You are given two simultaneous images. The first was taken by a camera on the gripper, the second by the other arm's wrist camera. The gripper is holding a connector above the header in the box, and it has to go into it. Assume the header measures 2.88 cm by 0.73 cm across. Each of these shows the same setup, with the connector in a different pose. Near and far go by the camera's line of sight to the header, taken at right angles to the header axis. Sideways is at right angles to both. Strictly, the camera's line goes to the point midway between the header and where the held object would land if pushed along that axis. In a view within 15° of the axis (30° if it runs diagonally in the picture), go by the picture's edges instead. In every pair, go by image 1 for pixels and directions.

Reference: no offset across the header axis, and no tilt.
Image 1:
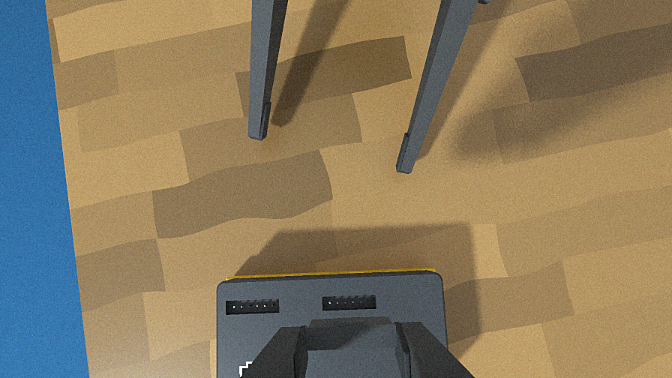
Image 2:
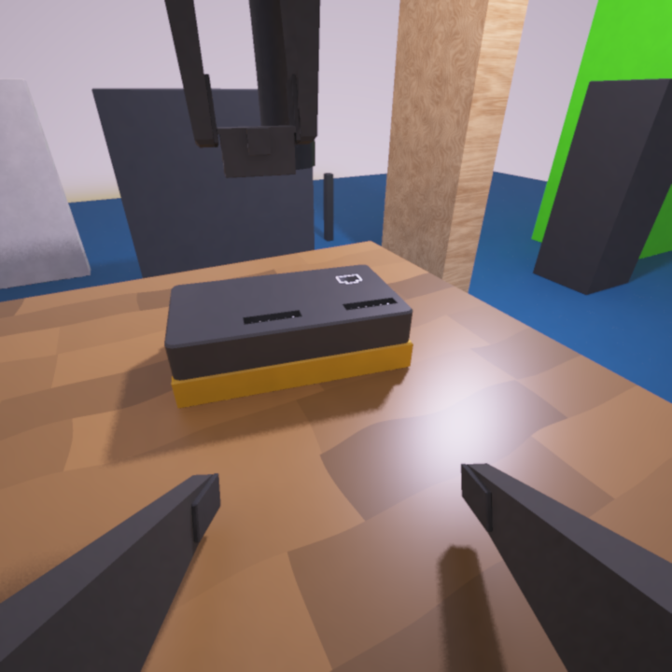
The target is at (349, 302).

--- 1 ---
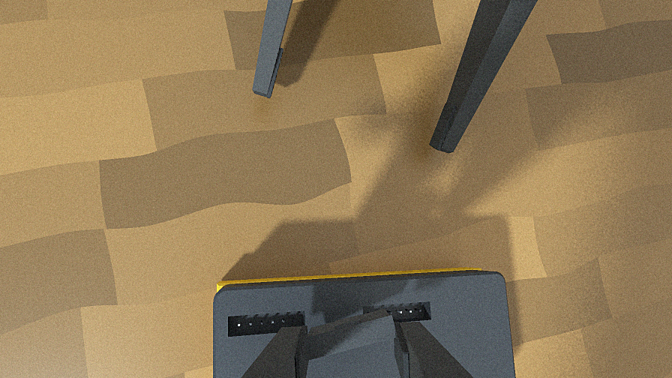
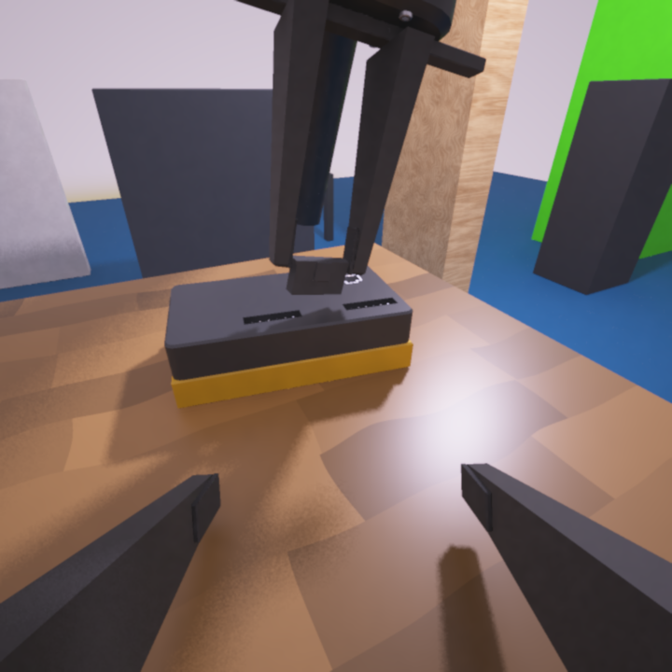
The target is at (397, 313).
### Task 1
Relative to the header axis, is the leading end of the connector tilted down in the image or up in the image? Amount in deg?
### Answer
up, 7°
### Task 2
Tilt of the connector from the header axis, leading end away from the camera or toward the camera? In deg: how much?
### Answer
away, 11°
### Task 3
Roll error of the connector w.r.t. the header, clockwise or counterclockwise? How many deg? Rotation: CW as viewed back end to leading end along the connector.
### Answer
counterclockwise, 12°
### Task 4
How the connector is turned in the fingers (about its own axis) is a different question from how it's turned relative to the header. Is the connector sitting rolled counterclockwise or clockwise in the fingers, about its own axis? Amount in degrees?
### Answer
counterclockwise, 12°
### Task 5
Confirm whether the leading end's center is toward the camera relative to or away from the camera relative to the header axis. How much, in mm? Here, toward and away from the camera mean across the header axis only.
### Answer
toward, 17.9 mm

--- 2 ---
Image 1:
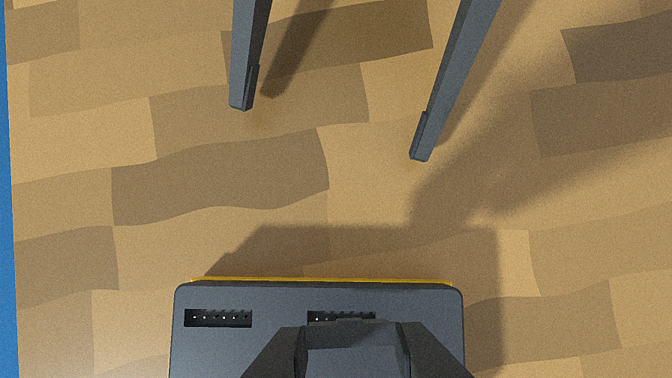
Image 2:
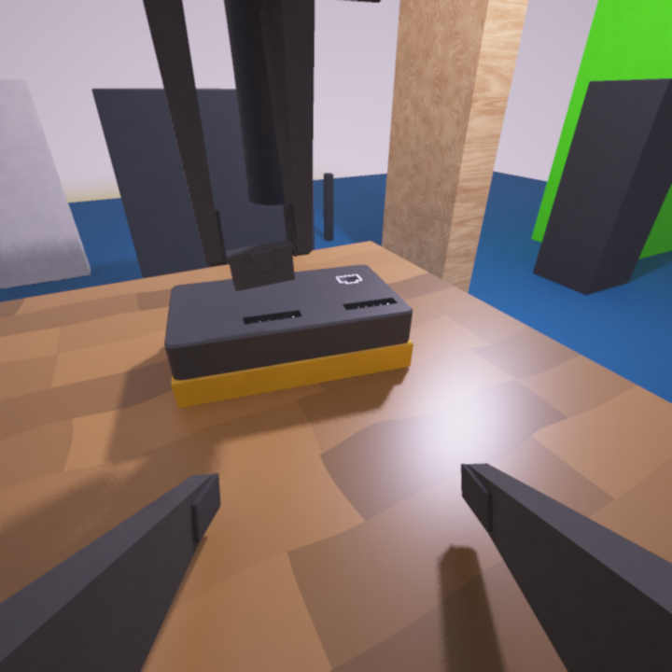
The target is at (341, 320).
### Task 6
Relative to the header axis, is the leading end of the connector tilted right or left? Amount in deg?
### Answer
left, 4°
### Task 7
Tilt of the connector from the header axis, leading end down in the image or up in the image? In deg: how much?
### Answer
down, 5°
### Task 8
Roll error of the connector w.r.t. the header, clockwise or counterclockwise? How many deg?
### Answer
counterclockwise, 3°
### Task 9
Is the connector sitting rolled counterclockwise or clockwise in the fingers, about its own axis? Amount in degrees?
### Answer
0°
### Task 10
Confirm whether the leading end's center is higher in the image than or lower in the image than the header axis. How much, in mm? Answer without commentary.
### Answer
0.0 mm

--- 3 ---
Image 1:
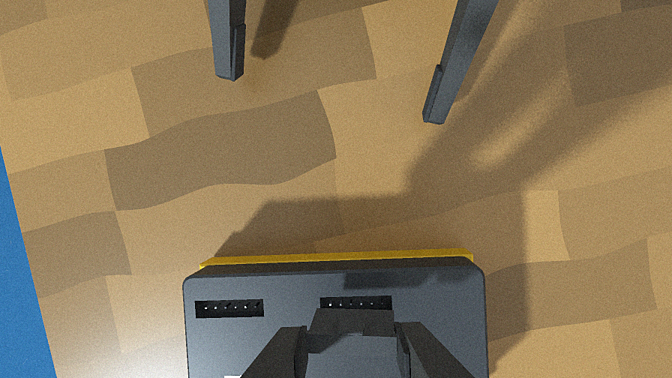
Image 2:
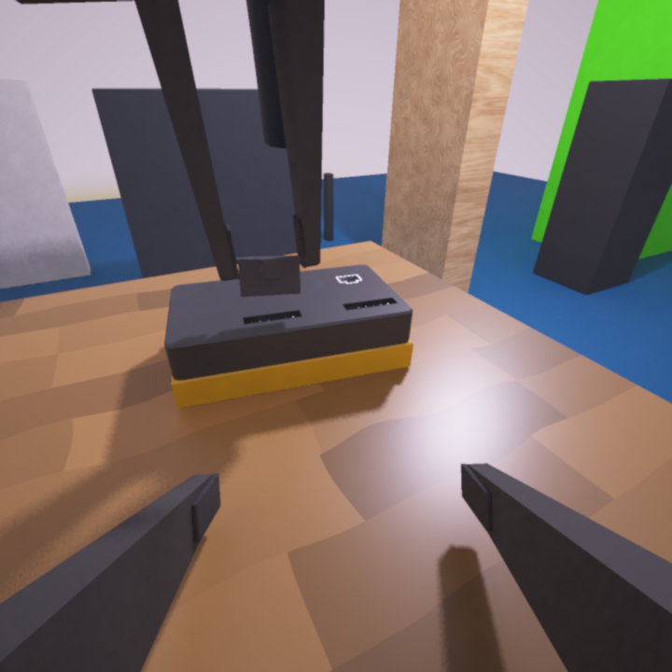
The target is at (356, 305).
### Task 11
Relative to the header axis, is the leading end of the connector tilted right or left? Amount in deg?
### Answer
right, 2°
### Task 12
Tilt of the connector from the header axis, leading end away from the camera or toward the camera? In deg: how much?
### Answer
toward, 11°
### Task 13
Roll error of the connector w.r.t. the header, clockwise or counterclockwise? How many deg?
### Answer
clockwise, 2°
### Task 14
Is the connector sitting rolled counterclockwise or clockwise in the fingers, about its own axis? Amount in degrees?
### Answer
0°
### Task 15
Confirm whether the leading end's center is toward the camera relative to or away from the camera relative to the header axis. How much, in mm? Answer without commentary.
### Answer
0.0 mm
